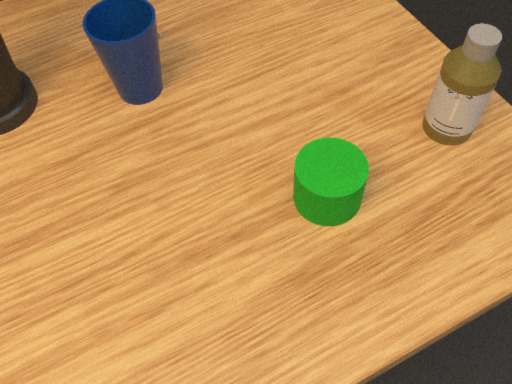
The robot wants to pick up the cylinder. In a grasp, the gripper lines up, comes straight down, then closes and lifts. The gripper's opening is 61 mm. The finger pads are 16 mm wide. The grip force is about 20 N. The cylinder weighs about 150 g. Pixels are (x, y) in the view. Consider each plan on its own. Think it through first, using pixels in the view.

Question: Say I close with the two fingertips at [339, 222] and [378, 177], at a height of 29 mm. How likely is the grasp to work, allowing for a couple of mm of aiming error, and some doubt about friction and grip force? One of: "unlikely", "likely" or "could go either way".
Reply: Way in: clear.
The fingers overlap it by 21 mm from their tips.
They meet a corner or a slope.
That's too steep for friction to hold.
Answer: unlikely

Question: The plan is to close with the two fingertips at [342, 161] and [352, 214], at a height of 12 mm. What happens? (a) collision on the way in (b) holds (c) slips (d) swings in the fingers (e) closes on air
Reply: Way in: a finger hits the cylinder at [348, 193].
Answer: a
